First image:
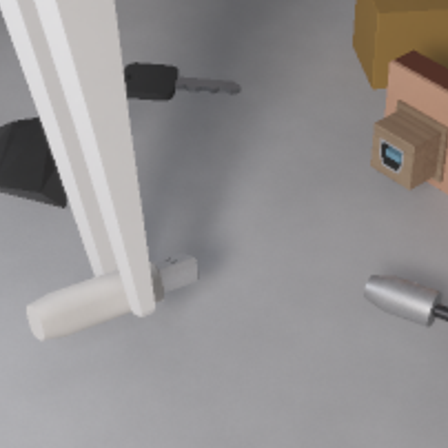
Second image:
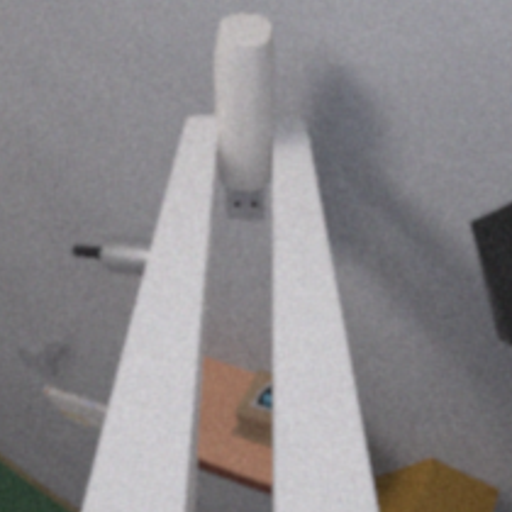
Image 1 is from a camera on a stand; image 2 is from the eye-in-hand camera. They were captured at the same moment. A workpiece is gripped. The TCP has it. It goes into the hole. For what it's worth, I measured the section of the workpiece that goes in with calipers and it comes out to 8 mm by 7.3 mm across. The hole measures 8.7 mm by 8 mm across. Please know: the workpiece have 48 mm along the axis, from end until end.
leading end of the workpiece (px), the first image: [190, 266]
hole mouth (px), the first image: [391, 157]
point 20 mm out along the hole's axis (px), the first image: [347, 181]
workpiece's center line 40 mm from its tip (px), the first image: [62, 313]
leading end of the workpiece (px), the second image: [245, 207]
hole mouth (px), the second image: [273, 398]
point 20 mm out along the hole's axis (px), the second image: [267, 363]
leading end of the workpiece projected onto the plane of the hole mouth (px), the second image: [276, 397]
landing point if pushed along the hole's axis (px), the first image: [389, 157]
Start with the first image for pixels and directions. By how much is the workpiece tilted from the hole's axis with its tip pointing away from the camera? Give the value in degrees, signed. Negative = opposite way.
-3
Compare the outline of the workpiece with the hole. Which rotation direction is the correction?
Clockwise
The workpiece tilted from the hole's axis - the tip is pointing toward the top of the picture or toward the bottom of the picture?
down
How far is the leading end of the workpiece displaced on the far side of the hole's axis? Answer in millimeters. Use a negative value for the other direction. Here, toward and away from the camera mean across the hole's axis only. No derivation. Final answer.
0.8
